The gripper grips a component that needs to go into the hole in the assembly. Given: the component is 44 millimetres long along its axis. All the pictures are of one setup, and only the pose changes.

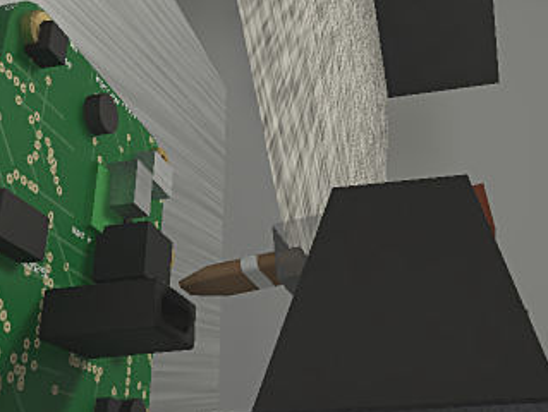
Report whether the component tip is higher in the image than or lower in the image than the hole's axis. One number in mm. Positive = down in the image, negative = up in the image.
-3.6
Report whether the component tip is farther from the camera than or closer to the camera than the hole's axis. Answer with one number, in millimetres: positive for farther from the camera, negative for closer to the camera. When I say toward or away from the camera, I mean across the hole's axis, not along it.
2.8
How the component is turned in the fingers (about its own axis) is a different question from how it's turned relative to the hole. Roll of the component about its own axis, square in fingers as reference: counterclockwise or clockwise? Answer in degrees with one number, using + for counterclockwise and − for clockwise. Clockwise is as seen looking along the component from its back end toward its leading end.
-1
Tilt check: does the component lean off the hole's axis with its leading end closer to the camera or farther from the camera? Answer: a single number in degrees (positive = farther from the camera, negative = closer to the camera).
0
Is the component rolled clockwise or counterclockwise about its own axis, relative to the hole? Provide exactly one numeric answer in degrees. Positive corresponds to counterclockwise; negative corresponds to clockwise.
-1
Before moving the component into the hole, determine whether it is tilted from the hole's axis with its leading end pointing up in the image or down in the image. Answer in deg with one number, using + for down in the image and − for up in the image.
6
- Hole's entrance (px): [178, 314]
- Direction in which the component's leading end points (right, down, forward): [-0.97, 0.22, 0.11]

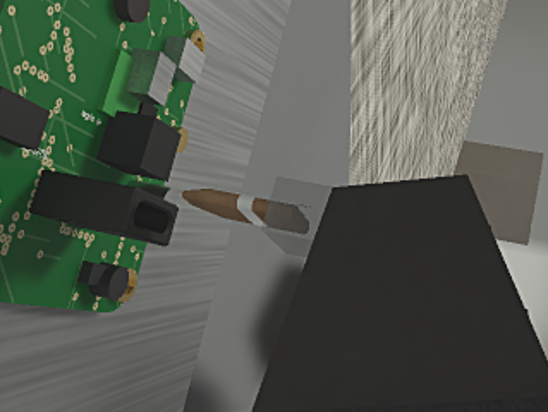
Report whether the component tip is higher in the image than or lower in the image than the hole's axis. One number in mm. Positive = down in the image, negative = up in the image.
-4.1
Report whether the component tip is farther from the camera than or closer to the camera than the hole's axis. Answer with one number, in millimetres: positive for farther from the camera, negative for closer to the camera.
0.5
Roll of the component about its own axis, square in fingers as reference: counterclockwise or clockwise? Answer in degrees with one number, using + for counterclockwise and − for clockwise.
5
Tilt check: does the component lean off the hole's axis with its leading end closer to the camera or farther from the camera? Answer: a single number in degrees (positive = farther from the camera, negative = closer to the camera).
0
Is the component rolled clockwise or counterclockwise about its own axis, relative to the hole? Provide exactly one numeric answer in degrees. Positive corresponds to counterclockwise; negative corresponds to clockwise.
-7
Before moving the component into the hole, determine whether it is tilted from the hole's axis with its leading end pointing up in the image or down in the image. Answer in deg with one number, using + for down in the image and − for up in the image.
0
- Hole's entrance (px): [154, 219]
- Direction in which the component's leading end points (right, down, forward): [-0.95, -0.16, 0.26]
